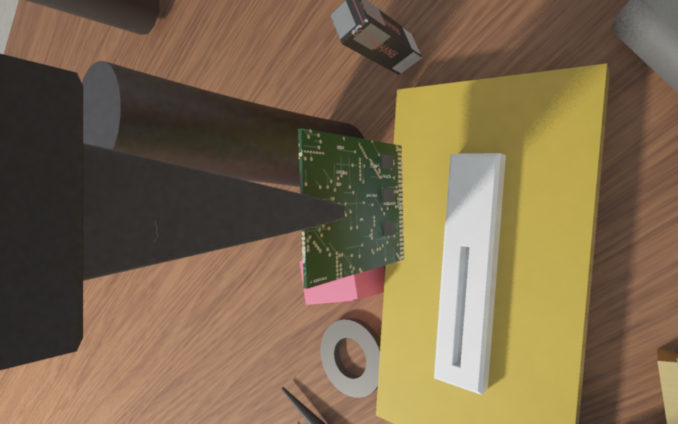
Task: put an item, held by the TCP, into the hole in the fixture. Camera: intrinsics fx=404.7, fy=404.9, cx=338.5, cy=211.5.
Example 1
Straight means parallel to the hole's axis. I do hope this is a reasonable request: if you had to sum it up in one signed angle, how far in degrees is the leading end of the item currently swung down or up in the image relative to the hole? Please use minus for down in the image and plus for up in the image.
+3°
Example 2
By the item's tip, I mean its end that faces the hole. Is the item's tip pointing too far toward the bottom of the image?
No
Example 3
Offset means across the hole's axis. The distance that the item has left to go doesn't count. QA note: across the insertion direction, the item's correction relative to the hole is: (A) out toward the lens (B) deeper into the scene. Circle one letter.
A
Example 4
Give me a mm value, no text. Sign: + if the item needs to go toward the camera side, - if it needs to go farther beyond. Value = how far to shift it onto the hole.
11.6
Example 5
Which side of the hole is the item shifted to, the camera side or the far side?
The far side, 11.6 mm.
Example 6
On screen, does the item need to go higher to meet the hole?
No
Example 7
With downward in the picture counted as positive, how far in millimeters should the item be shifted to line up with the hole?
+49.8 mm
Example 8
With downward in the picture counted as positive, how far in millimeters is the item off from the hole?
-49.8 mm
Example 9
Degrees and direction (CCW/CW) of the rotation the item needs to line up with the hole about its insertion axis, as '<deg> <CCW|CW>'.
4 CW
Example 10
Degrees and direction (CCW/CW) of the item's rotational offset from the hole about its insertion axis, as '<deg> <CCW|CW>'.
4 CCW
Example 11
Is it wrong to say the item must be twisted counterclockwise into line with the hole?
Yes
